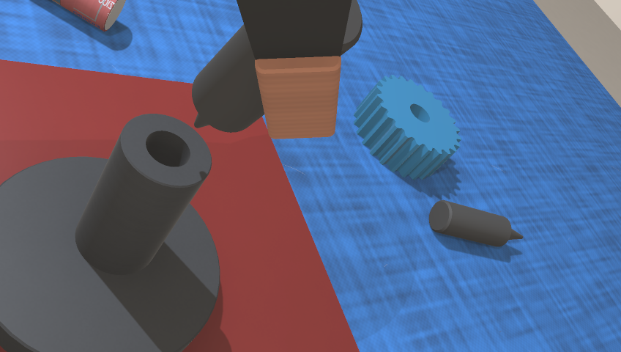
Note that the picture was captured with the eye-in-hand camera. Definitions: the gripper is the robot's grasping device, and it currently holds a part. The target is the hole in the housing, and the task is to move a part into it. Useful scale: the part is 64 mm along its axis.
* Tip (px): (197, 124)
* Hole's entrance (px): (168, 148)
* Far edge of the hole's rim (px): (176, 134)
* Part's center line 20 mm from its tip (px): (228, 96)
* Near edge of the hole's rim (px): (159, 162)
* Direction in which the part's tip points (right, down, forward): [-0.53, 0.27, 0.80]
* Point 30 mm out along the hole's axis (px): (211, 73)
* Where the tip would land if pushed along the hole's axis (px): (181, 150)
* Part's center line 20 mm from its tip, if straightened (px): (228, 72)
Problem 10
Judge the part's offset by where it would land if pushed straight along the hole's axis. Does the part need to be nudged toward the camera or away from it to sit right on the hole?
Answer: Toward it
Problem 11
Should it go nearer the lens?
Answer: Yes
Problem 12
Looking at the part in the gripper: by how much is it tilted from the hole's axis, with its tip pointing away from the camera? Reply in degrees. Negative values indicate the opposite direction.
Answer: +19.6
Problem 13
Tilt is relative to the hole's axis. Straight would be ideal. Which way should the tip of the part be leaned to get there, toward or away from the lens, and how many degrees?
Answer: Toward the lens, 19.6°
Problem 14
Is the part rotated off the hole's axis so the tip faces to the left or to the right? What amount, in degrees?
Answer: 8.0° left
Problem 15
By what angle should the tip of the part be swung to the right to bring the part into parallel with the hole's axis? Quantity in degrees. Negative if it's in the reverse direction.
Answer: +8.0
